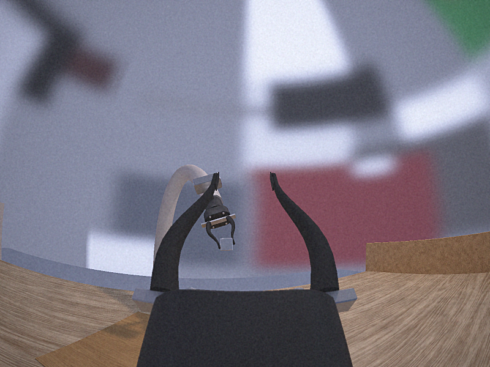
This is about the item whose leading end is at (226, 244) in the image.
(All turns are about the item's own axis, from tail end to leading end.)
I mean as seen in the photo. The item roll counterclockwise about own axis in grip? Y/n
No
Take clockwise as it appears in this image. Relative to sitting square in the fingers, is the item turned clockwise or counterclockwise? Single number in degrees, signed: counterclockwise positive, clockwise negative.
-16.3
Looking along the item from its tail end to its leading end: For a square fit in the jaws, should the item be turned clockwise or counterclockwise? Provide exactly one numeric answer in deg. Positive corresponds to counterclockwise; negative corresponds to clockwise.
-16.3
